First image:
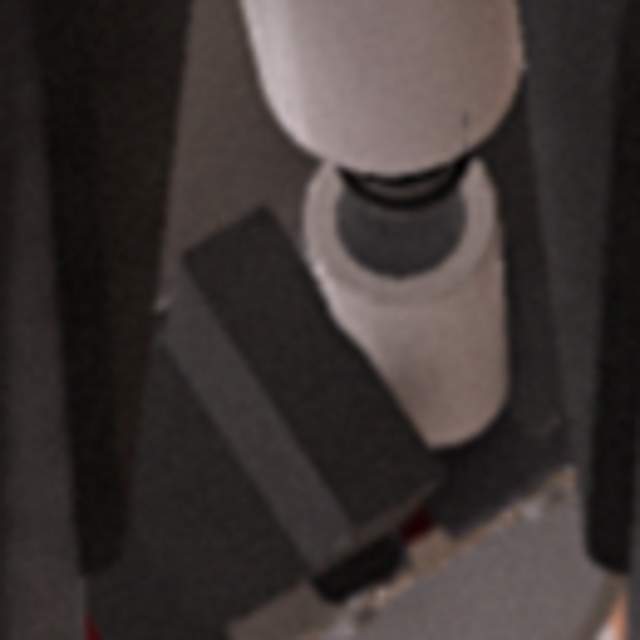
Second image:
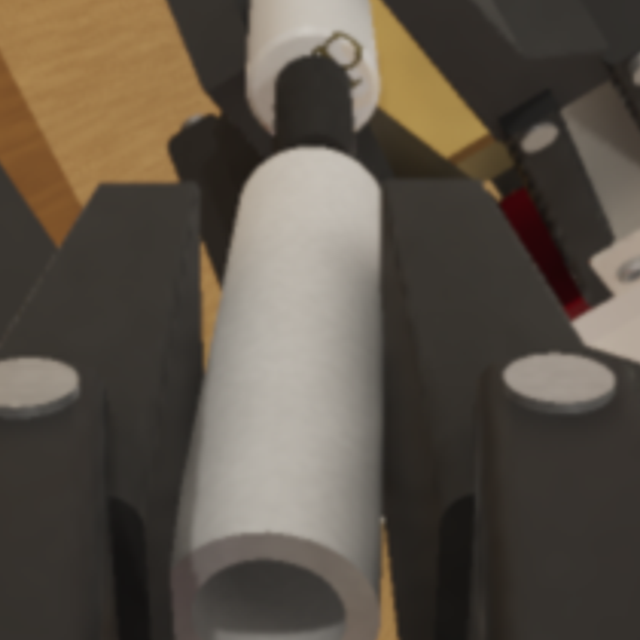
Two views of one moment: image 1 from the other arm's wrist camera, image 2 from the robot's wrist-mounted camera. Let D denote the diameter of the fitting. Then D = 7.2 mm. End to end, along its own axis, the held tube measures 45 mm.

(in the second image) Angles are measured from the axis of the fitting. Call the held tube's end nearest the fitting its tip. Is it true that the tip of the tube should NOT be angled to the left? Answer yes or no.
no
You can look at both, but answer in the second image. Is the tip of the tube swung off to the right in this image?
Yes.
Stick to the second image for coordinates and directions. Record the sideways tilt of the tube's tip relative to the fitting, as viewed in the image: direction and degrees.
Right, 3°
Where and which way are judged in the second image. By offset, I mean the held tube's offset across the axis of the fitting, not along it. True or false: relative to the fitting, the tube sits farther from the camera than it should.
False
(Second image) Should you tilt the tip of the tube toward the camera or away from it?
toward
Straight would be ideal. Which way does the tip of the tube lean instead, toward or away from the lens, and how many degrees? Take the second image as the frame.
Away from the lens, 5°
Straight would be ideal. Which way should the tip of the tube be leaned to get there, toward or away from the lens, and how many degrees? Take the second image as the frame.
Toward the lens, 5°
